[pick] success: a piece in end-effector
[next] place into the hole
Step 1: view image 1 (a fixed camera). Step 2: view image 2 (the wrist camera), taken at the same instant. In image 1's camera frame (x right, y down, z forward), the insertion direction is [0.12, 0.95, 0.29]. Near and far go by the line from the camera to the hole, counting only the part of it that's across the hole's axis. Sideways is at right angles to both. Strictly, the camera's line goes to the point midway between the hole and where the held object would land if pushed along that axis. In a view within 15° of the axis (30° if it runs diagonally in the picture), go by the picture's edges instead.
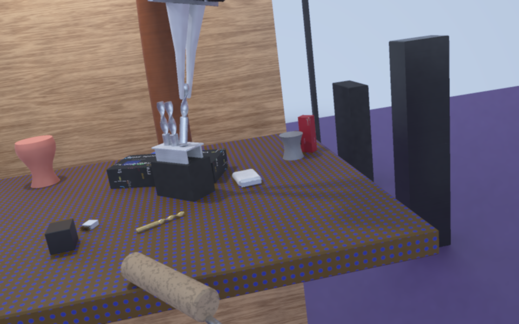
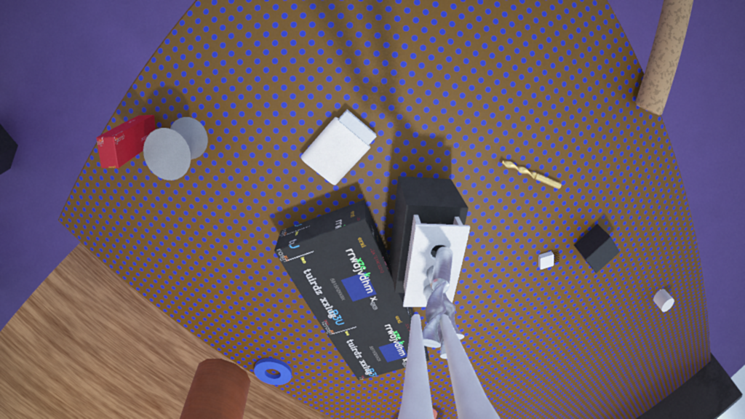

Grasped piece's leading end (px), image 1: [183, 143]
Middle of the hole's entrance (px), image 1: [184, 145]
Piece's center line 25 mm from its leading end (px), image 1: [183, 125]
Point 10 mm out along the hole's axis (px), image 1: [182, 138]
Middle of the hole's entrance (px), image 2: [439, 252]
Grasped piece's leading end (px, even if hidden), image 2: [445, 253]
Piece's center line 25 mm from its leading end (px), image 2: [441, 275]
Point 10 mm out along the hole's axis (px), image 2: [442, 261]
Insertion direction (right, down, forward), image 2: [-0.05, -0.45, 0.89]
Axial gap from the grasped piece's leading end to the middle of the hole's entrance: 4.0 mm
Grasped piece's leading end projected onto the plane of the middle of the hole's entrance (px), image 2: [443, 249]
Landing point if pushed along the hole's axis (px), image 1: [183, 146]
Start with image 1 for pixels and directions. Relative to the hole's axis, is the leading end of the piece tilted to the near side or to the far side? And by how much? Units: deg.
12 deg to the near side
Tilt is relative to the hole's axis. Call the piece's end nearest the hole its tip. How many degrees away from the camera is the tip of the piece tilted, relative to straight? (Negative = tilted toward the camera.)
-12°
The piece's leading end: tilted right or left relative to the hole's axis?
Left
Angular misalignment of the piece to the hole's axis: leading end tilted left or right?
Left
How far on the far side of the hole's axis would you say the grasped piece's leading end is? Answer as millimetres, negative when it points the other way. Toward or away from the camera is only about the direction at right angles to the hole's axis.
-3.5
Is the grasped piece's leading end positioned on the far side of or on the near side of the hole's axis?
Near side
